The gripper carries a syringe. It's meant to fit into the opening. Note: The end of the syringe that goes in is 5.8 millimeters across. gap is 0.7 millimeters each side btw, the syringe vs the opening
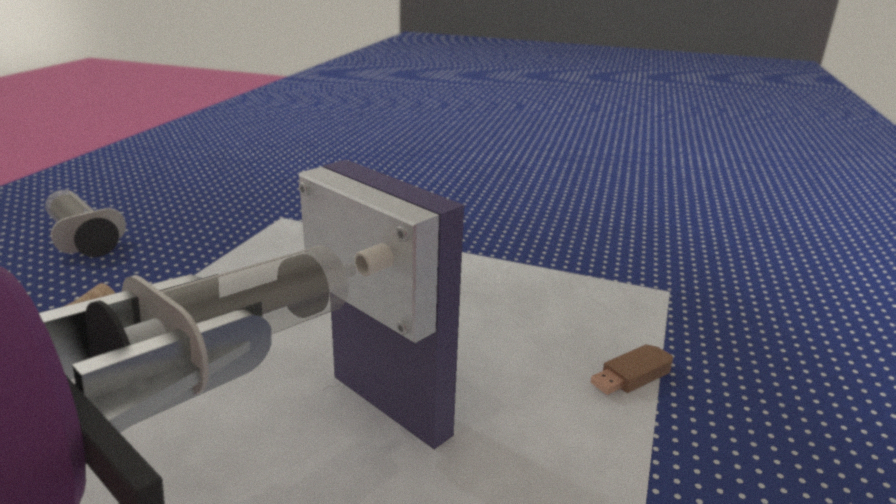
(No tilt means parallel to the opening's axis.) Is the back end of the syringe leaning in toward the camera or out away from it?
toward
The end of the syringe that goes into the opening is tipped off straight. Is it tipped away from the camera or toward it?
away
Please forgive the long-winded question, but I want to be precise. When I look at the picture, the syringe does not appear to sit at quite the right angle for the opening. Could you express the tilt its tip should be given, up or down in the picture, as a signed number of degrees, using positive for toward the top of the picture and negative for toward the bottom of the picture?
+3.0°
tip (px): [351, 269]
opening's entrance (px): [361, 264]
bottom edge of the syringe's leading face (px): [353, 275]
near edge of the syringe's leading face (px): [355, 267]
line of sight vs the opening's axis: 56.3 degrees
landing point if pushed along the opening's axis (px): [362, 265]
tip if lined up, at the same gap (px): [351, 268]
